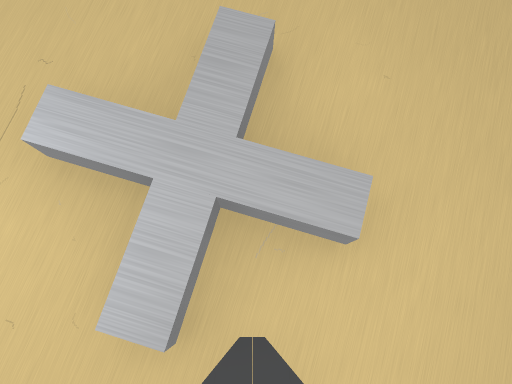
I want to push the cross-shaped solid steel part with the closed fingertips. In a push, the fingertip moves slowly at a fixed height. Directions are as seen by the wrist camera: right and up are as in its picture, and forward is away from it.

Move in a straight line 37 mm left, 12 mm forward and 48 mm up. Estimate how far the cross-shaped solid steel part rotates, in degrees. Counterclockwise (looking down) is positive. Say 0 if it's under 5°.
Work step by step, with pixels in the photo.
The push goes from [252, 352] to [159, 216].
In the photo, it goes mostly up.
The center of mass is at [199, 165]. Projected to the push's height, it's at [197, 161].
The push's line passes left of the center of mass.
Pushing up, left of the center of mass, turns it clockwise.
Answer: -19
